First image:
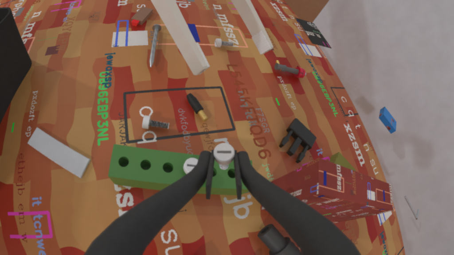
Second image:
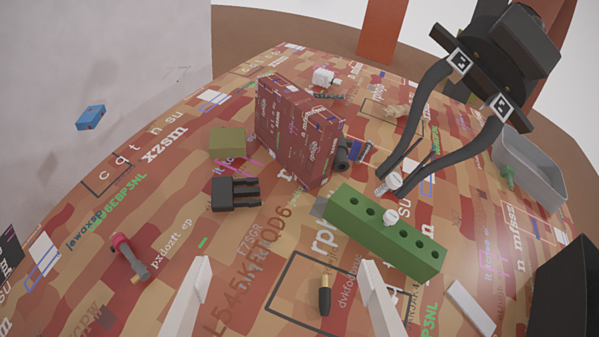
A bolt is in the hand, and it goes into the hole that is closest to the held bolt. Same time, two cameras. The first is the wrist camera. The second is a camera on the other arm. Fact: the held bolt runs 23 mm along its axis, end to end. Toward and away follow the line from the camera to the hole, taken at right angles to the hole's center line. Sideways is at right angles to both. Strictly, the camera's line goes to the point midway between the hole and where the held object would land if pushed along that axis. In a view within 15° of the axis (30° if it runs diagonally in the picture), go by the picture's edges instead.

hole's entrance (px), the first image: (211, 171)
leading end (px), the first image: (223, 165)
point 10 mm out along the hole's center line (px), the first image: (215, 168)
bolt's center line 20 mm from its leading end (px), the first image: (224, 153)
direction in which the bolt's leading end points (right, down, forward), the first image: [-0.02, 0.49, 0.87]
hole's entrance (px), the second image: (370, 211)
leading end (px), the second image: (377, 193)
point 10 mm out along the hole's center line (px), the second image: (375, 204)
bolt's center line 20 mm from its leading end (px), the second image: (394, 180)
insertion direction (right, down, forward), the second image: [-0.13, 0.70, 0.71]
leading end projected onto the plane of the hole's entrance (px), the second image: (368, 209)
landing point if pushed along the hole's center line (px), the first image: (215, 173)
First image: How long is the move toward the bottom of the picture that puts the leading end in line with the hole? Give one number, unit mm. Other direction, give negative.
-1.0
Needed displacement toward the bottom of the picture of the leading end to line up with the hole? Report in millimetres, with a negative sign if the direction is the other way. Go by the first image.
-1.0
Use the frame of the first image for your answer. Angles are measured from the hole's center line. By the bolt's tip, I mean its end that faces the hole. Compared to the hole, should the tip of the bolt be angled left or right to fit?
Left.
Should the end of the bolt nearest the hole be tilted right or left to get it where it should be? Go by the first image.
left
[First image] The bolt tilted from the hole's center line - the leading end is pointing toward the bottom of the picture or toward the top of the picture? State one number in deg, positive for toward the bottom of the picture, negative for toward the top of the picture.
+1
